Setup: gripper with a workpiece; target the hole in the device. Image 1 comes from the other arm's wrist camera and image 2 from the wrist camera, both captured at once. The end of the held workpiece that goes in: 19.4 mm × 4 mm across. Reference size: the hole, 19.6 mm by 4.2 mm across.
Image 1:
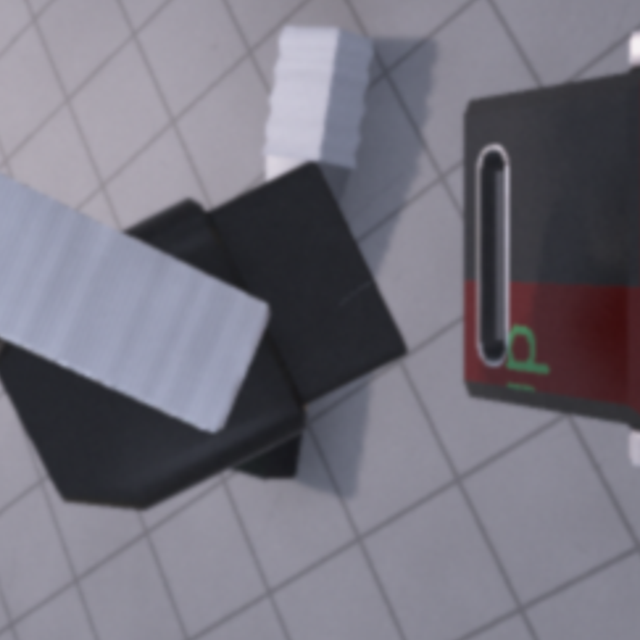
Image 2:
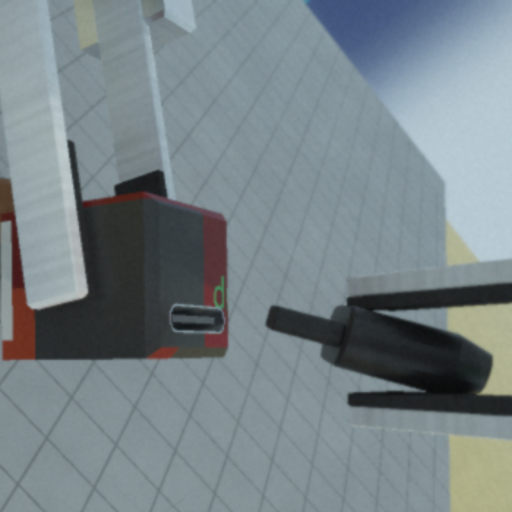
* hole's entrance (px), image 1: [493, 255]
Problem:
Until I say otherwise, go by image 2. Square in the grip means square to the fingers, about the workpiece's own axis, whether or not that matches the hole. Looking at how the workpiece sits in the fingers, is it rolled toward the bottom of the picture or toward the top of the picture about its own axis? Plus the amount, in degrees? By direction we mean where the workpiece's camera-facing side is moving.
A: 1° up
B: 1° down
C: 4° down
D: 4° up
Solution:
C
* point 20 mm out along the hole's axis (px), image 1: [295, 256]
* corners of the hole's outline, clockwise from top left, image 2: [170, 305], [223, 309], [223, 331], [171, 330]
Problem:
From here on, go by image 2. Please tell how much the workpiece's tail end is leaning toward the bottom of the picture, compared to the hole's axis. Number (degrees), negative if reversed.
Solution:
18
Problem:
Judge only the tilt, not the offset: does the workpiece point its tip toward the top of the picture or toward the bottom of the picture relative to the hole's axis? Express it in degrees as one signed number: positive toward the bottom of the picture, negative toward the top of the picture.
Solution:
-18
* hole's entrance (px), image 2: [198, 319]
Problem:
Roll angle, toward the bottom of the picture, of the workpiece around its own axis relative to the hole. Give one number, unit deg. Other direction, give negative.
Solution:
0
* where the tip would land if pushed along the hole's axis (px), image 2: [198, 319]
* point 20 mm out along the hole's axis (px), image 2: [307, 314]
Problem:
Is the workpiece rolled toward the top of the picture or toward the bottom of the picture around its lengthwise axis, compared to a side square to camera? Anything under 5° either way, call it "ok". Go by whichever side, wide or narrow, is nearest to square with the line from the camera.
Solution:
ok
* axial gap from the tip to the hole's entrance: 13.7 mm
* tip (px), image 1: [359, 256]
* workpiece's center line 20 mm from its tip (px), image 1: [159, 357]
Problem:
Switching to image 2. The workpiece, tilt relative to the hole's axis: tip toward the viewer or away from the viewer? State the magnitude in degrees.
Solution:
27° toward
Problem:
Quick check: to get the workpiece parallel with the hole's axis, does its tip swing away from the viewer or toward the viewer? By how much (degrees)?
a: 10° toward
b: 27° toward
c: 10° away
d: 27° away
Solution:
d
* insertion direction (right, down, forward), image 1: [0.95, 0.00, 0.32]
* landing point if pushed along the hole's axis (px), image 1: [492, 256]
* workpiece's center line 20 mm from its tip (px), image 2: [391, 348]
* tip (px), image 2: [270, 316]
